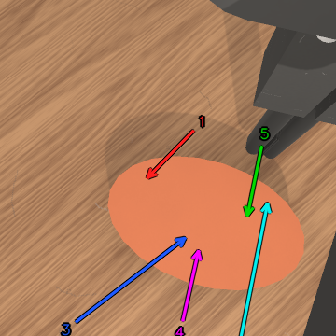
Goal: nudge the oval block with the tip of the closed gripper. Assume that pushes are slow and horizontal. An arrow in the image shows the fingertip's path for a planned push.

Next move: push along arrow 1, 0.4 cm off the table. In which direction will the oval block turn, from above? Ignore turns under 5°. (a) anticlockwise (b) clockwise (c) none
a
